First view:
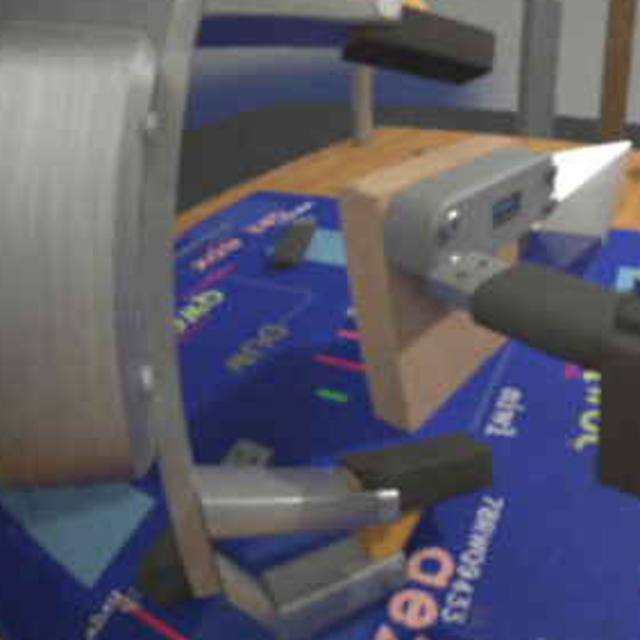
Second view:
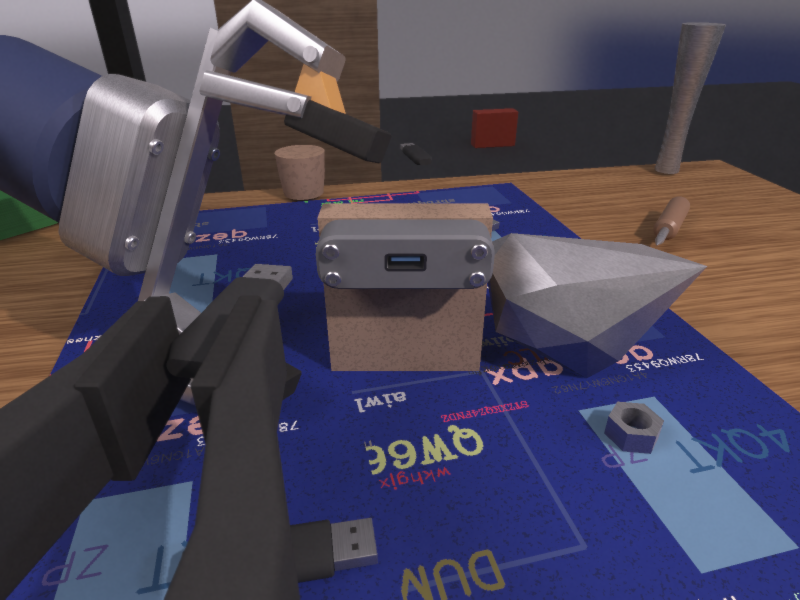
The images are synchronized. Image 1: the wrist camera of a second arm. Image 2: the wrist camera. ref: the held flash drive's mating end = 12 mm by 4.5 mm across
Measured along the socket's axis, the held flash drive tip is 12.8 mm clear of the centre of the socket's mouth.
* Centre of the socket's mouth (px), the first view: (507, 209)
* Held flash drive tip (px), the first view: (450, 272)
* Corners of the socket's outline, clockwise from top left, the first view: (493, 207), (519, 193), (519, 211), (494, 226)
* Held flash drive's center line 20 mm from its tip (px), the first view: (539, 305)
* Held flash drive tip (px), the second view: (274, 271)
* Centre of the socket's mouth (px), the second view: (405, 262)
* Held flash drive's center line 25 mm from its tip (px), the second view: (239, 310)
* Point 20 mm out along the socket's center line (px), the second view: (405, 292)
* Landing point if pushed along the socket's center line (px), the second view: (282, 253)
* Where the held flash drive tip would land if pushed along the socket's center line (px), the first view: (397, 256)

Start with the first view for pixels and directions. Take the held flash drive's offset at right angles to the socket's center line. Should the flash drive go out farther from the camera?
Yes

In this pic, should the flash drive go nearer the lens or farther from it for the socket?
Farther

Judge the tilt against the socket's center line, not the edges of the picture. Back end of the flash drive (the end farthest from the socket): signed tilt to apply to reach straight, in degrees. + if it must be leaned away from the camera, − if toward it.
10°

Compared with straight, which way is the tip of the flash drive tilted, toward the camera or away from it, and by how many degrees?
Away from the camera, 10°

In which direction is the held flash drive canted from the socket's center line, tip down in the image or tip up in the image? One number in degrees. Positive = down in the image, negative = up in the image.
-3

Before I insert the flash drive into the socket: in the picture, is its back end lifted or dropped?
Dropped

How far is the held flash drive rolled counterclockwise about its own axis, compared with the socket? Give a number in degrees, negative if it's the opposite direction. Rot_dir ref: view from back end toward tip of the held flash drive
0

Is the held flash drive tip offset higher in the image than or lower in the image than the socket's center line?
Lower

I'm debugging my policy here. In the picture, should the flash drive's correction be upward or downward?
Upward
